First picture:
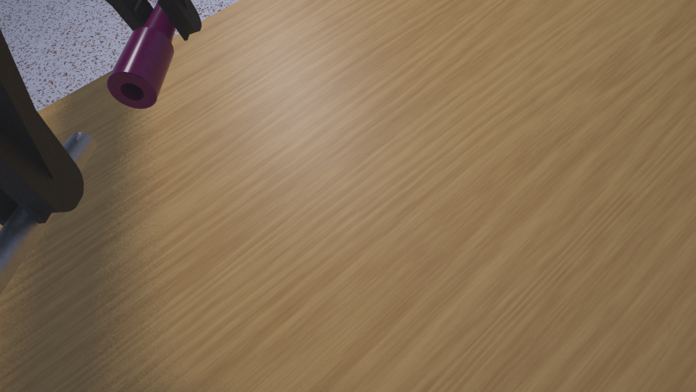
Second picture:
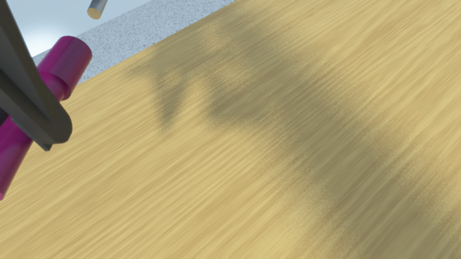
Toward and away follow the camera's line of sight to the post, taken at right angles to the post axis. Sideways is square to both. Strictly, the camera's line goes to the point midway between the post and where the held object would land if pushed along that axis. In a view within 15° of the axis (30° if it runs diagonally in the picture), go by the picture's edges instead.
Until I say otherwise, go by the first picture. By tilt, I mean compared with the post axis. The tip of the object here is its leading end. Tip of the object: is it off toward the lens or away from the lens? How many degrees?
Away from the lens, 3°

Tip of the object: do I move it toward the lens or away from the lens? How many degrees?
Toward the lens, 3°

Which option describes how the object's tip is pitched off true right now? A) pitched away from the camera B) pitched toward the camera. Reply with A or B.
A

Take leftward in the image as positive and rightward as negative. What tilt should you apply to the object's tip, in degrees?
5°

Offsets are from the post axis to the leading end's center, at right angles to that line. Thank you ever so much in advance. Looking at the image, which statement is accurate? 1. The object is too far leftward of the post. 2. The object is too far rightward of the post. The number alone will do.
2

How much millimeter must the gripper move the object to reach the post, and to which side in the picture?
2.7 mm to the left

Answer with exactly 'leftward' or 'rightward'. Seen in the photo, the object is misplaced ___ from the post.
rightward
